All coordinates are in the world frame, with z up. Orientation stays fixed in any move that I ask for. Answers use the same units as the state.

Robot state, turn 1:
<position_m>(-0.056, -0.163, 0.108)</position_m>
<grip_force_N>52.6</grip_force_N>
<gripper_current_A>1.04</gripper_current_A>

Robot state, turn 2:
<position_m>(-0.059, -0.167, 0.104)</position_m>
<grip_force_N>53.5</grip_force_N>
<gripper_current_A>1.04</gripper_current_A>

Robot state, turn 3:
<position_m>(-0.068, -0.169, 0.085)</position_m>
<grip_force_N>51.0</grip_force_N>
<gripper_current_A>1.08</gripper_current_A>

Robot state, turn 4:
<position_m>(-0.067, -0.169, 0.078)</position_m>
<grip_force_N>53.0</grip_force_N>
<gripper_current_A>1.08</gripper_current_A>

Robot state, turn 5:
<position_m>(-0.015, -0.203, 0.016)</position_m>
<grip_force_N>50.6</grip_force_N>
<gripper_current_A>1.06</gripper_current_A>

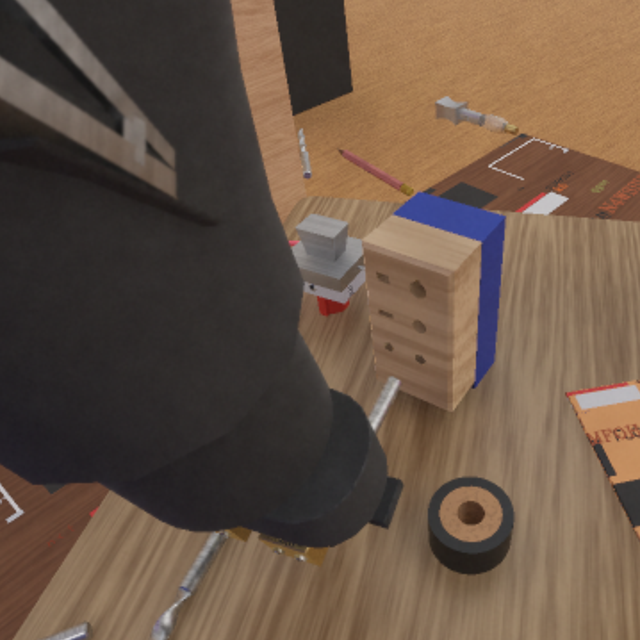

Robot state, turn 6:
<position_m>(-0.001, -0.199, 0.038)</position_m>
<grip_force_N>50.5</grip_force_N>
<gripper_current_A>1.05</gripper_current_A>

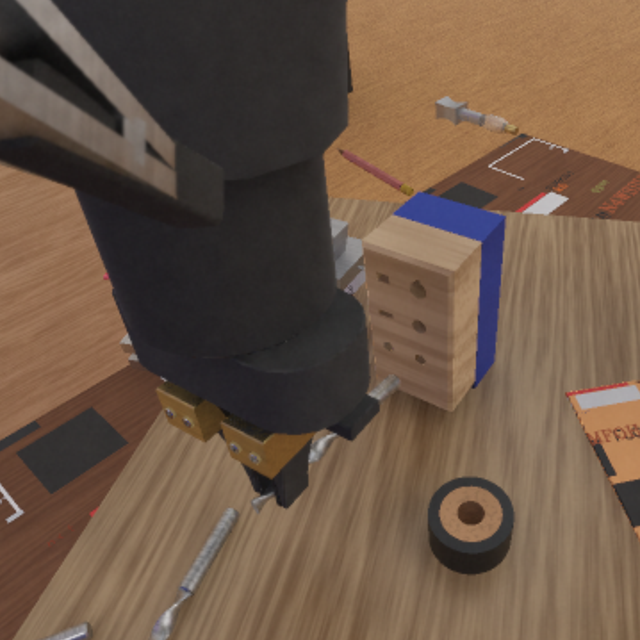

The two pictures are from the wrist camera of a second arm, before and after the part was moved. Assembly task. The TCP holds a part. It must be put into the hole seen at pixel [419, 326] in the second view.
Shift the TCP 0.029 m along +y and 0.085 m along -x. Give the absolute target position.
(-0.086, -0.170, 0.038)
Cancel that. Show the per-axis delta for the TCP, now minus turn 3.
(0.067, -0.030, -0.047)
